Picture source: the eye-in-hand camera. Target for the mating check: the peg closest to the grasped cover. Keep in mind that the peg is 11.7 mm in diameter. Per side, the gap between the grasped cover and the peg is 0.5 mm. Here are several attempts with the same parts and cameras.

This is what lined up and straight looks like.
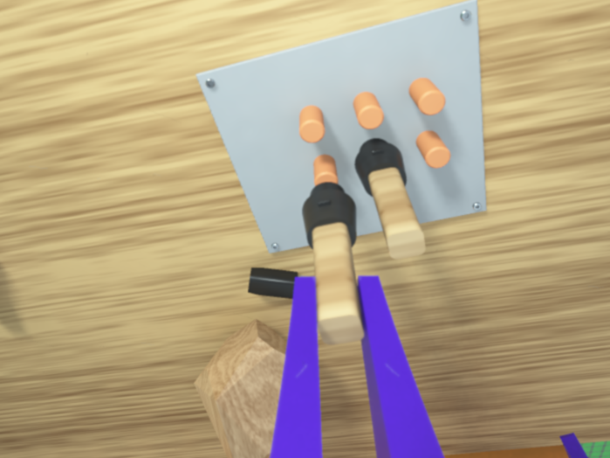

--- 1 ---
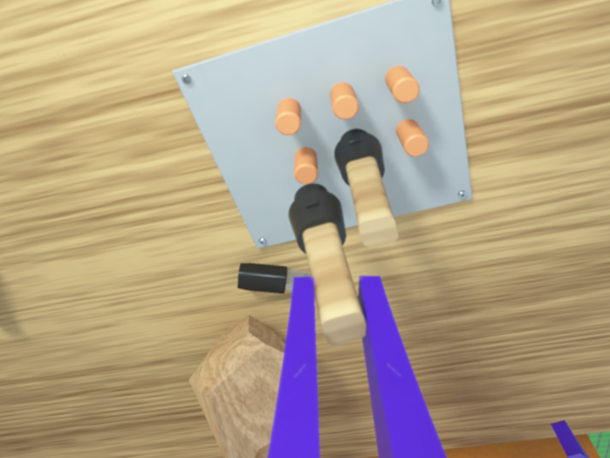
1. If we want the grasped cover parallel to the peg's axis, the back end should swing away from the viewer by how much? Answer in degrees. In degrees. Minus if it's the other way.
0.5
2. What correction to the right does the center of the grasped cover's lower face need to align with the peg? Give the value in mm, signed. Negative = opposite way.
-2.4
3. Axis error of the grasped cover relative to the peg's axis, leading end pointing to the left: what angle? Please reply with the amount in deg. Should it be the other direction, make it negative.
7.2
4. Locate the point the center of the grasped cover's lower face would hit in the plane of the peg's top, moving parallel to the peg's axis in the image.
(311, 182)

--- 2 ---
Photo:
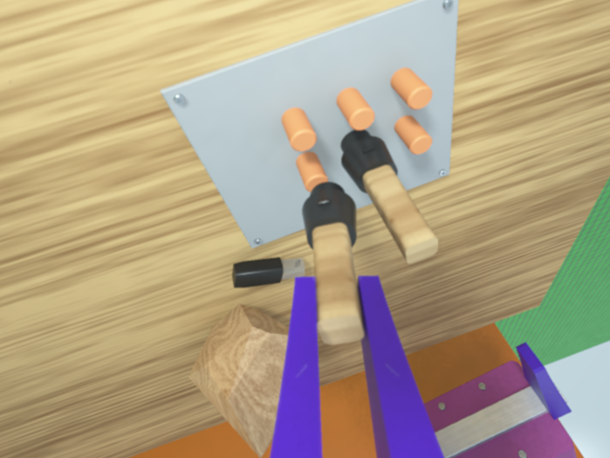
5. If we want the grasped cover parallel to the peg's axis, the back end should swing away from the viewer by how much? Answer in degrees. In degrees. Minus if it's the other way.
15.6
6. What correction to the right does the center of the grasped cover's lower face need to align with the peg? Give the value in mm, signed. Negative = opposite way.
-2.4
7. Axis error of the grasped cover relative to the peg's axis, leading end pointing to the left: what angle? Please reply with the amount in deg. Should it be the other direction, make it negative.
-10.8
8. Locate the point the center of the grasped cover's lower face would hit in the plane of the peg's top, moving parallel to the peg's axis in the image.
(322, 184)

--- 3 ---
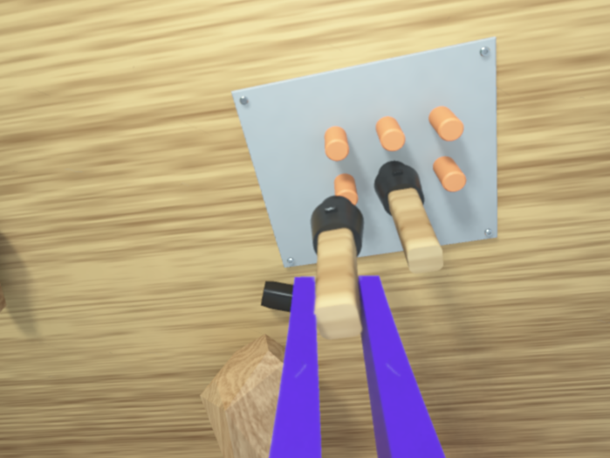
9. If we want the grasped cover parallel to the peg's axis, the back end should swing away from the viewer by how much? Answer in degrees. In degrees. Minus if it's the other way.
5.5
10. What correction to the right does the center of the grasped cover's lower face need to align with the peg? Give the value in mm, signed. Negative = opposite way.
5.3
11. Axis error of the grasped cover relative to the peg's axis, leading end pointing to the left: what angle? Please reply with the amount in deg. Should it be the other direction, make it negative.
-1.9
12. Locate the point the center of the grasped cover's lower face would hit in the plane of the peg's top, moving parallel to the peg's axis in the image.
(335, 192)

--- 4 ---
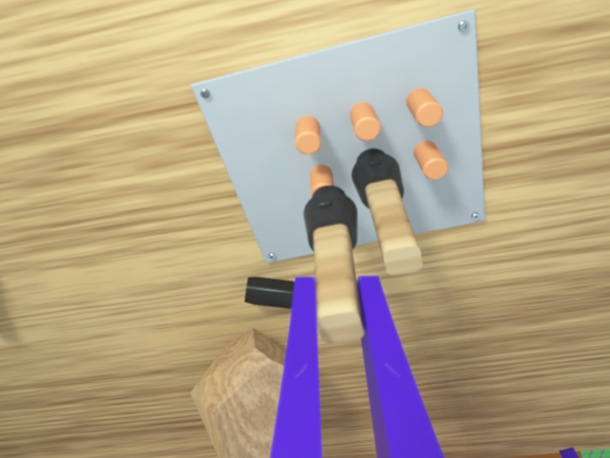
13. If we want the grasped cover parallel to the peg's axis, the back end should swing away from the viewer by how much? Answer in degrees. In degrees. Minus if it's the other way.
2.5
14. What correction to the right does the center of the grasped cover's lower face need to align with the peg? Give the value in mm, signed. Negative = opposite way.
-2.7
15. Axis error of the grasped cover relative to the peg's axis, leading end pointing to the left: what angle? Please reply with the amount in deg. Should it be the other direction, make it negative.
-0.5
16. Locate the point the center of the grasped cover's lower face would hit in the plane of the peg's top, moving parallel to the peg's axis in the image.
(328, 192)

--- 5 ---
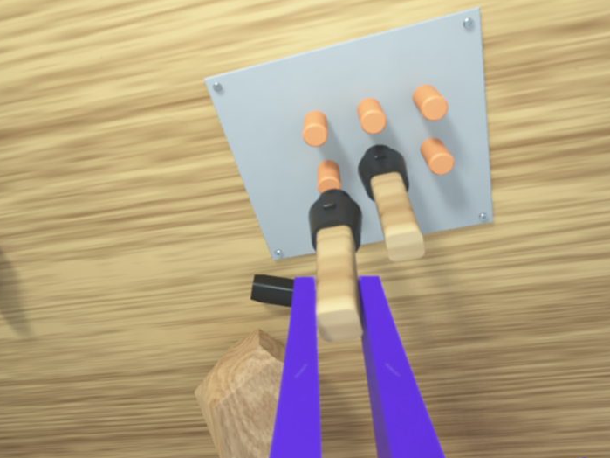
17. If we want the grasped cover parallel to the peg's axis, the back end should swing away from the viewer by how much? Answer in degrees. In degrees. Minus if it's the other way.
2.0
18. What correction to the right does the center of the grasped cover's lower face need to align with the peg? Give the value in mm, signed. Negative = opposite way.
-2.3
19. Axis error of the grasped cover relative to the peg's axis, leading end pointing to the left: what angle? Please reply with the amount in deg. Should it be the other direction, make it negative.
-0.8
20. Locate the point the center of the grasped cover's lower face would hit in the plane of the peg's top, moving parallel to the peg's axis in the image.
(334, 191)

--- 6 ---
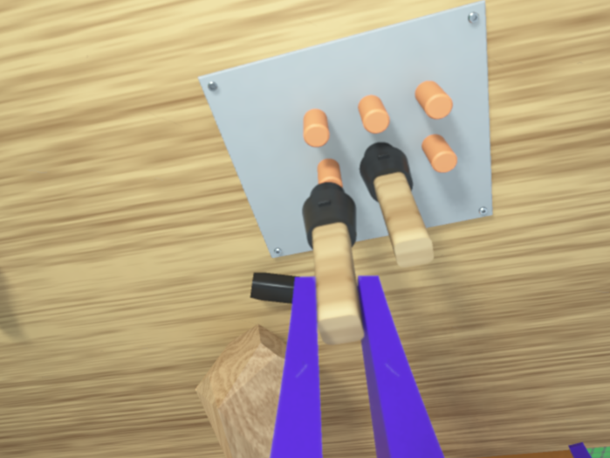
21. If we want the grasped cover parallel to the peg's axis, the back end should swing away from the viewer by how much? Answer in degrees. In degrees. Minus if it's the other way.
0.0
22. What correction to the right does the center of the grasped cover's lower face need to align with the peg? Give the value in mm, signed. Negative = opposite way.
1.8
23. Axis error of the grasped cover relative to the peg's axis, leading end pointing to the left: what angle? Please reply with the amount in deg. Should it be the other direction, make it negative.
0.0
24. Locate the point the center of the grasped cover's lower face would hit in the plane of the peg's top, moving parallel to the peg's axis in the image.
(326, 187)

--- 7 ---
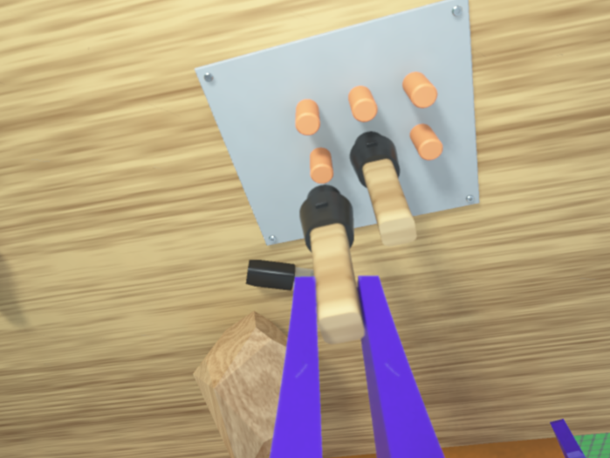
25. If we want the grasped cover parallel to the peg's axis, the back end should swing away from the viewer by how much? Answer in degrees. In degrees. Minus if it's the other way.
1.9
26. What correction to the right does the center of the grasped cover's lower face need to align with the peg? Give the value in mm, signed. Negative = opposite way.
-0.1
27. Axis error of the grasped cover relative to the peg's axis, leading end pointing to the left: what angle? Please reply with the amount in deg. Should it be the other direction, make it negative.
1.7
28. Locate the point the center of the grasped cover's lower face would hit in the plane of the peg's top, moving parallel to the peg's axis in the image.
(322, 179)
